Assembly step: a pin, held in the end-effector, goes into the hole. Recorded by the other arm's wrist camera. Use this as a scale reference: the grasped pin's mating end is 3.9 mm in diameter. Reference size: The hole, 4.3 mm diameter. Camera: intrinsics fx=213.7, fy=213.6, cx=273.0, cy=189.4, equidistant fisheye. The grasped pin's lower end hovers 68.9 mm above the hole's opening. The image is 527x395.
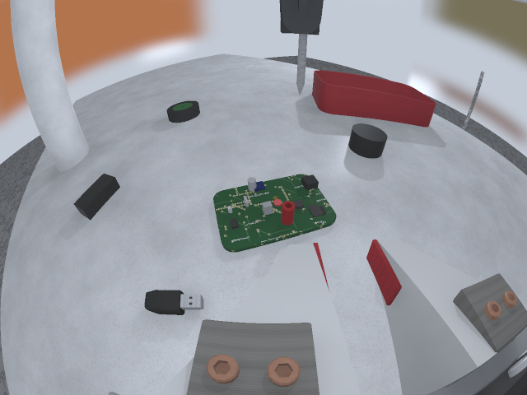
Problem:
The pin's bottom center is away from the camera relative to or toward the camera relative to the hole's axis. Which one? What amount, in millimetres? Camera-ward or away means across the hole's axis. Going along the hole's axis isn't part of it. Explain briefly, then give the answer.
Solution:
Bottom at [299, 94], hole at [288, 205]
Gap along the axis ≈ 68.9 mm
Pushed straight in, it lands at [291, 194]
Its miss has a component of 10.7 px away from the camera
Scale that way ≈ 1.07 px/mm
Offset = 10.7 / 1.07 = 10.0 mm
Final answer: away, 10.0 mm

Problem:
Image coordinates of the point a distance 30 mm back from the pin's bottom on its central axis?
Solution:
[303, 35]

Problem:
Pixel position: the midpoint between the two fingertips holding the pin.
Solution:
[299, 33]

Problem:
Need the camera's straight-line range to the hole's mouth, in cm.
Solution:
13.8 cm

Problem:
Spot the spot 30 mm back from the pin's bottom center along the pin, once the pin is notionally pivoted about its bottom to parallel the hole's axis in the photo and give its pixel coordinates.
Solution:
[303, 35]
